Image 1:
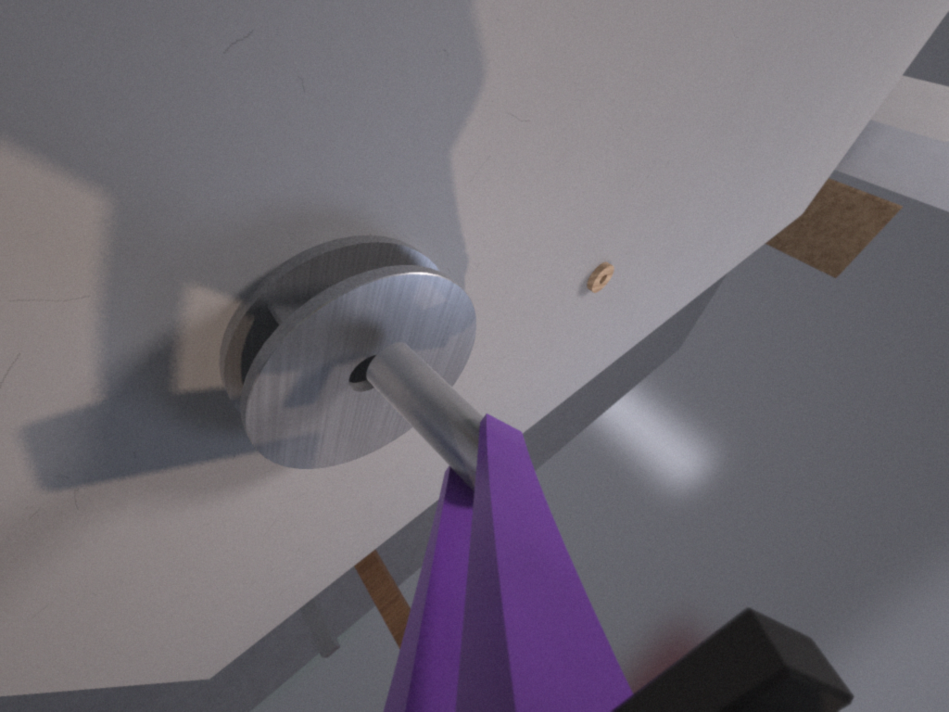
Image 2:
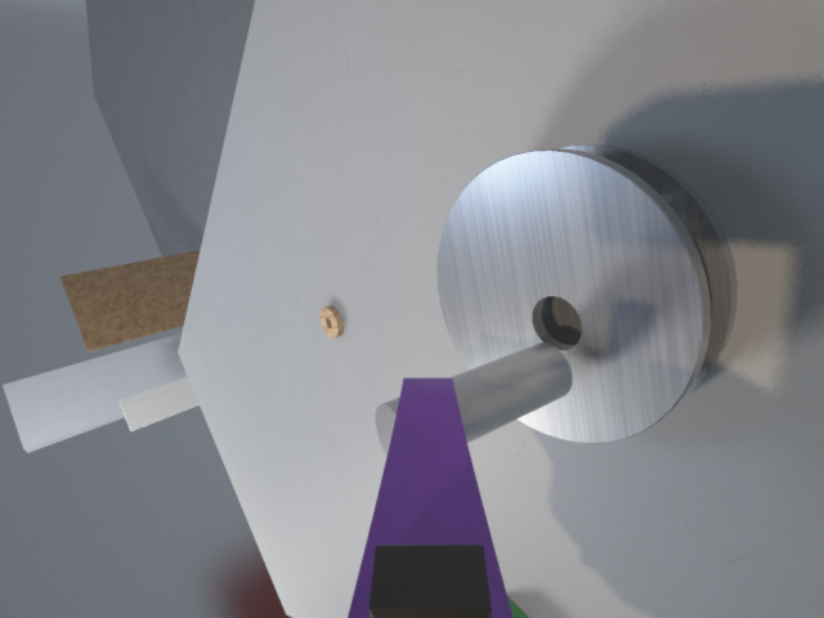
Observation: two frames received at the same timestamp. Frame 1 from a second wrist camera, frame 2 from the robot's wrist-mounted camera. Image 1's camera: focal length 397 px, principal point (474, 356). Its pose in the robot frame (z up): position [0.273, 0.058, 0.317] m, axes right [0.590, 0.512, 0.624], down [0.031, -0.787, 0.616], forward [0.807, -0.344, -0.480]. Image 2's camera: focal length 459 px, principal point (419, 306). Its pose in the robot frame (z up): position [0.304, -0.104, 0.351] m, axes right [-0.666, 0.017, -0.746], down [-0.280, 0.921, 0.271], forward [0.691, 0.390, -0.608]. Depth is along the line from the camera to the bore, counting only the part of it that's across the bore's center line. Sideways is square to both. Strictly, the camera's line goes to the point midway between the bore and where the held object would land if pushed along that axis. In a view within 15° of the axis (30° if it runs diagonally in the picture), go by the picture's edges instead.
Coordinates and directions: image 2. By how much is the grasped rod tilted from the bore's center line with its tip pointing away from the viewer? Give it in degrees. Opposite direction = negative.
-5.9
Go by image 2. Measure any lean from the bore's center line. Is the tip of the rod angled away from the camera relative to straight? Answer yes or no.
no
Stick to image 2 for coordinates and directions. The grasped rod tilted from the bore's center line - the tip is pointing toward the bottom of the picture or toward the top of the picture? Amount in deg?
5.6° down
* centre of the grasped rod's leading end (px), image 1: (388, 362)
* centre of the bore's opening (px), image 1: (371, 373)
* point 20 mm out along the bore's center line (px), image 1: (395, 404)
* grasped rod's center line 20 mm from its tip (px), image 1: (420, 395)
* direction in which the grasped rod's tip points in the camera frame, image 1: [-0.70, -0.61, 0.36]
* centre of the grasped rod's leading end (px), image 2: (549, 370)
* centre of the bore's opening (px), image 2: (555, 323)
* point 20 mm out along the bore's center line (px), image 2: (523, 340)
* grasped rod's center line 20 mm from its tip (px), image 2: (508, 387)
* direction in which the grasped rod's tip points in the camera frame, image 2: [0.83, -0.23, 0.50]
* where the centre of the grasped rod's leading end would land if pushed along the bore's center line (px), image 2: (564, 360)
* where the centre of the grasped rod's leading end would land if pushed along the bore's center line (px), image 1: (375, 347)
